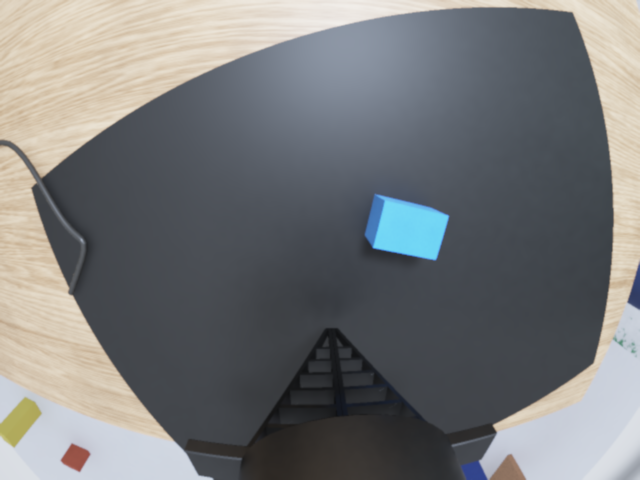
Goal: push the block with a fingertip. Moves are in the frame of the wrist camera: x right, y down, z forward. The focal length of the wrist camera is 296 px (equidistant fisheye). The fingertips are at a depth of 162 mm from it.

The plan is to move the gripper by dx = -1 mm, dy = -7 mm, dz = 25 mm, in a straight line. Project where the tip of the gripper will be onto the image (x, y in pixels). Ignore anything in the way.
(329, 309)

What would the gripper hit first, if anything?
The table
